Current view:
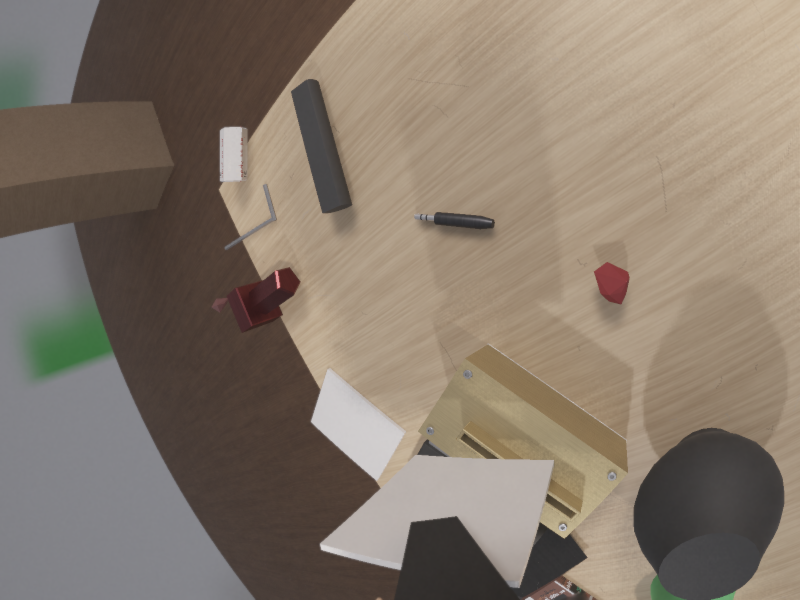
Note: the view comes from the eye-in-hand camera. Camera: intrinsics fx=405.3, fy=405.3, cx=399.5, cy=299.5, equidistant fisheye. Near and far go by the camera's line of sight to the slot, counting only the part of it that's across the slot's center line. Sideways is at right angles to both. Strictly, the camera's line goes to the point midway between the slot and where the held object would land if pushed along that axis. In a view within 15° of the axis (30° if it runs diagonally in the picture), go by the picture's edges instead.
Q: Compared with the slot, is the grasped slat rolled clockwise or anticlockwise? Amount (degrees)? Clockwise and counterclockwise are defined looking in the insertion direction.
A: anticlockwise, 37°
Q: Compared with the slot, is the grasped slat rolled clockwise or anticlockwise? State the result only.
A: anticlockwise
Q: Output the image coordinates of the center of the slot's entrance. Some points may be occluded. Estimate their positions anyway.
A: (518, 477)
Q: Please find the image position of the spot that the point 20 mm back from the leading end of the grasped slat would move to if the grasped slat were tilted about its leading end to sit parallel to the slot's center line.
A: (466, 481)
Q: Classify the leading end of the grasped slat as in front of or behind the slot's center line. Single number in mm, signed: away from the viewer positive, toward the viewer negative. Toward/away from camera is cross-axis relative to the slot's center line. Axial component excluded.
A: -2.1
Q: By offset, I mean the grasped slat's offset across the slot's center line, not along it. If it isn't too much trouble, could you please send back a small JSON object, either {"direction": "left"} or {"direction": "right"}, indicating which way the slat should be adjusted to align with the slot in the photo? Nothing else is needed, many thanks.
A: {"direction": "right"}
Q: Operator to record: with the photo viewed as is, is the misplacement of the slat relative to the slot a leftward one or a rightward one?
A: Leftward
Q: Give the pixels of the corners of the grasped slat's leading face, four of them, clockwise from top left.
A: (415, 454), (553, 459), (553, 465), (416, 459)
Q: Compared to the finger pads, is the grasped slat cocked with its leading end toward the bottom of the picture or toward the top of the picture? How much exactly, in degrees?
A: up, 1°
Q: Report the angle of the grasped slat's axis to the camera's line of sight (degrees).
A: 31°
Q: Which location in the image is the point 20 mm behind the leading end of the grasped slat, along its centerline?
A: (468, 482)
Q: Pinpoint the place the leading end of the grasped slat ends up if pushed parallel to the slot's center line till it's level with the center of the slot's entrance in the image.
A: (486, 455)
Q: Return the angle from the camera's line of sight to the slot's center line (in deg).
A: 31°
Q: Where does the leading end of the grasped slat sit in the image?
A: (481, 461)
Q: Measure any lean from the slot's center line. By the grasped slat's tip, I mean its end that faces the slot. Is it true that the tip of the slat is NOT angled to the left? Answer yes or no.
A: no
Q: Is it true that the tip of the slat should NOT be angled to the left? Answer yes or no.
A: yes
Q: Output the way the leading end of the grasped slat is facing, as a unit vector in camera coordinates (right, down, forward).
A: [0.44, -0.09, 0.89]
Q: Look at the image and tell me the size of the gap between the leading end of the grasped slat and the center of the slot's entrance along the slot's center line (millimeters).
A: 6.4 mm
